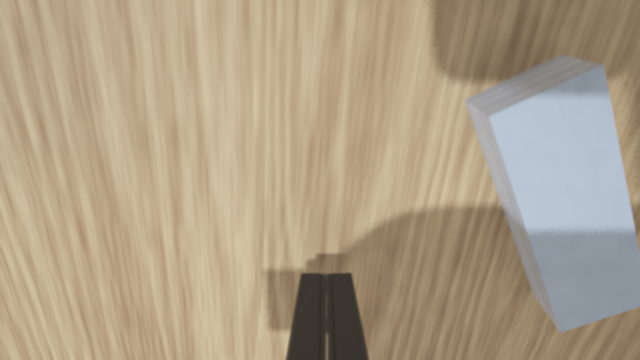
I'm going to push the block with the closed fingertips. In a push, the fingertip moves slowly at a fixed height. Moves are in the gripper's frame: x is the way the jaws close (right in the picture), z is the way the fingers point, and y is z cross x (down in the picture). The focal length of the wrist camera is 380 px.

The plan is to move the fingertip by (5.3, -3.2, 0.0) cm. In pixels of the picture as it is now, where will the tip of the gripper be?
(567, 174)

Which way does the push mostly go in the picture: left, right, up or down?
right

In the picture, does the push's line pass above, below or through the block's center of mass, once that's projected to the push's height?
Above it

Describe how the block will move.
It slides, and turns clockwise by about 30° (seen from above).
